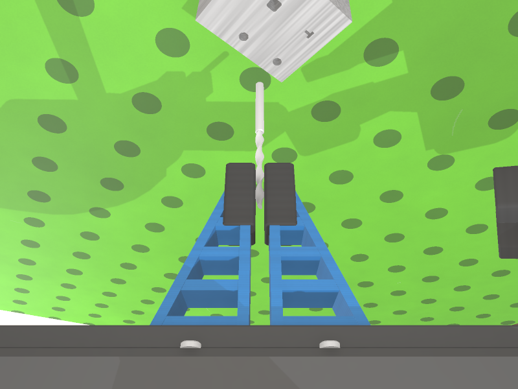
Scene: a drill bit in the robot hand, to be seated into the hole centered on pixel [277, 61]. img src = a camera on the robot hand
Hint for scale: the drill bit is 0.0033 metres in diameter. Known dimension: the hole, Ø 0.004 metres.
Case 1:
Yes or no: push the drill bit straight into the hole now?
No. Move the drill bit 7.2 mm right and 3.5 mm away from the camera. Then guide it straight in.
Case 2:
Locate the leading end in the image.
(259, 84)
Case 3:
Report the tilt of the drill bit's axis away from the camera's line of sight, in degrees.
40 degrees
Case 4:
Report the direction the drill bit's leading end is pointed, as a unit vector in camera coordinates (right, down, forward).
[0.00, -0.82, 0.57]
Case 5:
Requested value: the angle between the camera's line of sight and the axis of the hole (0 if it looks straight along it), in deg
38 degrees
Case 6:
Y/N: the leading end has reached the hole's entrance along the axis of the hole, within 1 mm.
no
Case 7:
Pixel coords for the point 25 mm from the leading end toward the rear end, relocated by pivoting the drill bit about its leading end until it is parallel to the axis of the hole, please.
(257, 128)
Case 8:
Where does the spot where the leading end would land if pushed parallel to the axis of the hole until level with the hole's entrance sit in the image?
(261, 54)
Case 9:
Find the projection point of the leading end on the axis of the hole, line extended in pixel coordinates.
(276, 91)
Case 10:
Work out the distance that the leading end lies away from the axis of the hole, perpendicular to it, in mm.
8.1 mm
